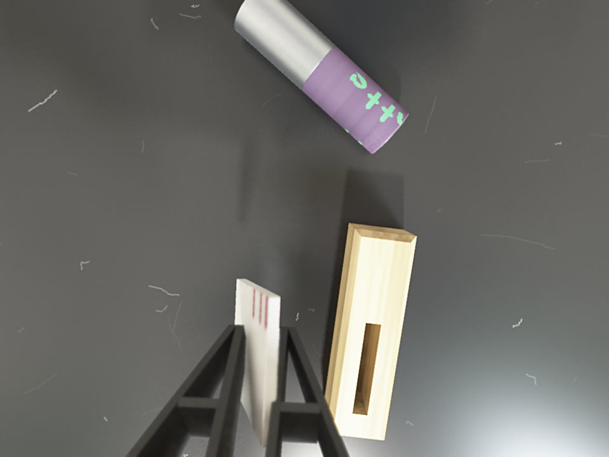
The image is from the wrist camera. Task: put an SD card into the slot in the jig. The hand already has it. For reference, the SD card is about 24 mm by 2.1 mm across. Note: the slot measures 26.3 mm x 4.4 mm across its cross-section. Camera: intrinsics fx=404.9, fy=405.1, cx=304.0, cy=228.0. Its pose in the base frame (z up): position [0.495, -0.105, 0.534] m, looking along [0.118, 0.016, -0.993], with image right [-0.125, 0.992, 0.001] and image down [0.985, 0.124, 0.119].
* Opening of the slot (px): (366, 369)
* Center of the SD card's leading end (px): (239, 329)
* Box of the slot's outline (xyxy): [351, 322, 381, 415]
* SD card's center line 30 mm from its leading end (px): (268, 367)
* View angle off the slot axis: 27°
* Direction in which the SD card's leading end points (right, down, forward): [-0.32, 0.03, 0.95]
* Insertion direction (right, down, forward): [0.00, -0.12, 0.99]
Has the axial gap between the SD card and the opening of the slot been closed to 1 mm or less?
No
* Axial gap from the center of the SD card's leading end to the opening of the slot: 12.2 mm
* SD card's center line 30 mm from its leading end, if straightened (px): (209, 397)
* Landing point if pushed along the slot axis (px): (246, 313)
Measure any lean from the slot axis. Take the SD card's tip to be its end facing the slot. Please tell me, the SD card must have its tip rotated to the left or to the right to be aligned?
To the right.
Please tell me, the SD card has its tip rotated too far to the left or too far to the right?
Too far to the left.
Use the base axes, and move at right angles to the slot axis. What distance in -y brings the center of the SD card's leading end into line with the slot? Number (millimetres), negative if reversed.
-34.1
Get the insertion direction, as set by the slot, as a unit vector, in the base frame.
[0.00, 0.00, -1.00]
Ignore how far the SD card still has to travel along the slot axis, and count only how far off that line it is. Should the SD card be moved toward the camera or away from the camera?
away from the camera
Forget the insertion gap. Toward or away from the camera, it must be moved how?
Away from the camera
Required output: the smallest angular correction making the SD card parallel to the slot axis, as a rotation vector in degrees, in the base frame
[17, 10, 0]
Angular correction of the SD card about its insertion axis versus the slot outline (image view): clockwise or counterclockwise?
clockwise
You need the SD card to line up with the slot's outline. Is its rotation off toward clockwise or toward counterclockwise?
It's off toward counterclockwise.
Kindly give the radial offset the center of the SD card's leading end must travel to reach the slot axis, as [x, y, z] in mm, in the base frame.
[11.8, 34.1, 0.0]
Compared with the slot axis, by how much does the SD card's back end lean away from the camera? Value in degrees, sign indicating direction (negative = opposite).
-8
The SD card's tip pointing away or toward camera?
away
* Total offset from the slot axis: 36.0 mm
